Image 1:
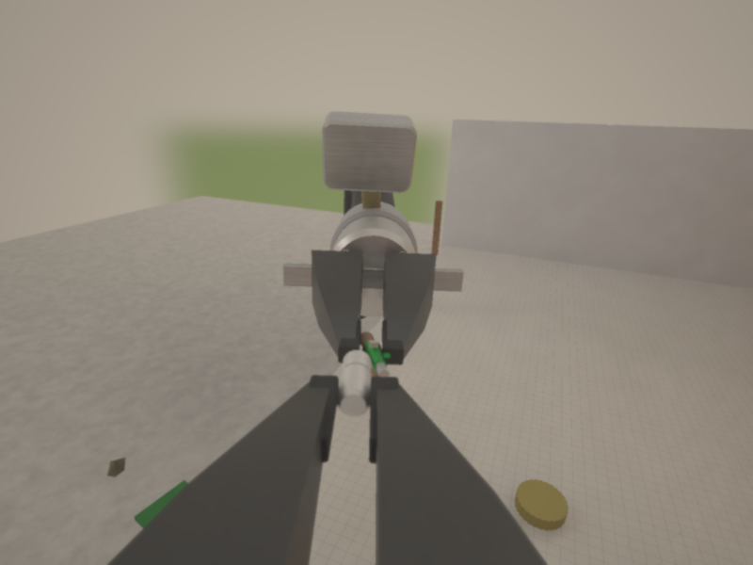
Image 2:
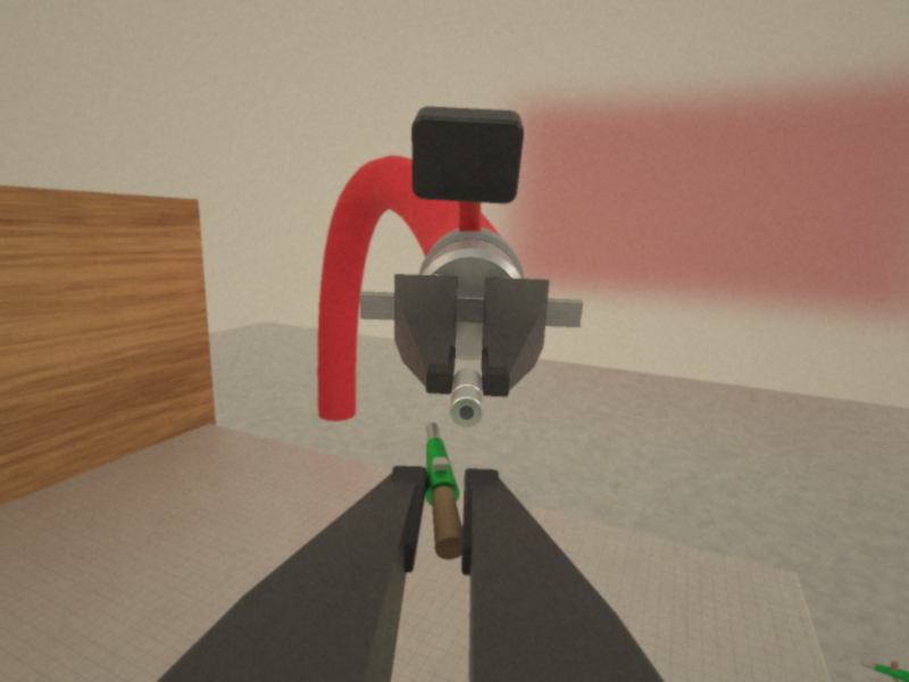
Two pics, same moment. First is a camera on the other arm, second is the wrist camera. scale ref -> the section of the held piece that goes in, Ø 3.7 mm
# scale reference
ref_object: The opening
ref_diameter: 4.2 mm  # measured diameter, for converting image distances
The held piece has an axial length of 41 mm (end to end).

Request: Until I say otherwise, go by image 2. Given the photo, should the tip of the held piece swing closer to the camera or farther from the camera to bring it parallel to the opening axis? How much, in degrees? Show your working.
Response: Tip at (432, 428)
30 mm back along its center line: (444, 508)
If it were straight, that would be at (421, 490)
The difference has a component of 17.2 px farther from the camera
At about 3.93 px/mm, that's 17.2 / 3.93 = 4.4 mm
Its back end leans asin(4.4 / 30) = 8° that way, so its tip points closer to the camera
Final answer: farther, 8 degrees
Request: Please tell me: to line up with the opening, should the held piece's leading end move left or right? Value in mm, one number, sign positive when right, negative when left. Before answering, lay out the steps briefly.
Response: Tip at (432, 428), opening at (466, 412)
Gap along the axis ≈ 0.6 mm
Pushed straight in, it lands at (432, 427)
Its miss has a component of 32.0 px left
Scale that way ≈ 3.66 px/mm
Offset = 32.0 / 3.66 = 8.7 mm
Final answer: 8.7
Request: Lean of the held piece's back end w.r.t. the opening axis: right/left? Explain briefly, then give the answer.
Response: Tip at (432, 428)
30 mm back along its center line: (444, 508)
If it were straight, that would be at (421, 490)
The difference has a component of 24.7 px right
At about 4.56 px/mm, that's 24.7 / 4.56 = 5.4 mm
Its back end leans asin(5.4 / 30) = 10° that way, so its tip points left
Final answer: right
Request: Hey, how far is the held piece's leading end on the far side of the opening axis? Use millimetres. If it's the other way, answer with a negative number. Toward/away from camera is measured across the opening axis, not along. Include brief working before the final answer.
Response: Image 2: tip at (432, 428), opening at (466, 412)
Image 1: tip at (384, 374), opening at (357, 362)
Let g be the gap along the axis, d the offset away from image 2's camera, and s the offset to the right in image 2
s ≈ -8.7 mm
In image 2 it looks 4.5 mm out along the axis: 0.42 g + 0.9 d + 0.07 s = 4.5
In image 1 it looks -3.3 mm out along the axis: 0.49 g - 0.86 d - 0.12 s = -3.3
Solving: g = 0.6 mm, d = 5.4 mm
Final answer: 5.4
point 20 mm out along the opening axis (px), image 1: (359, 335)
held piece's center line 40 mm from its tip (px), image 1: (366, 339)
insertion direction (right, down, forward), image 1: [-0.01, 0.32, -0.95]
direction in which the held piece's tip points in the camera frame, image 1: [0.17, 0.17, -0.97]
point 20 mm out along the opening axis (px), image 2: (465, 449)
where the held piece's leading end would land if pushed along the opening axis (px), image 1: (384, 375)
